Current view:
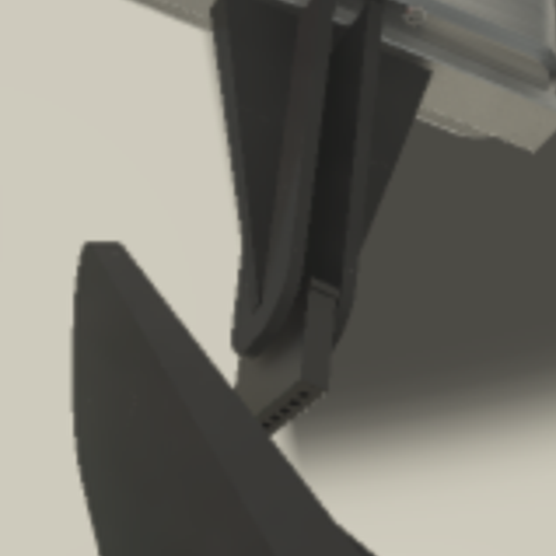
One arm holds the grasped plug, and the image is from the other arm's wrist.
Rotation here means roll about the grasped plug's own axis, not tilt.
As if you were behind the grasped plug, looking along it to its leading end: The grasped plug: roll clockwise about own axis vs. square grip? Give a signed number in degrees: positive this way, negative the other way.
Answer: -4
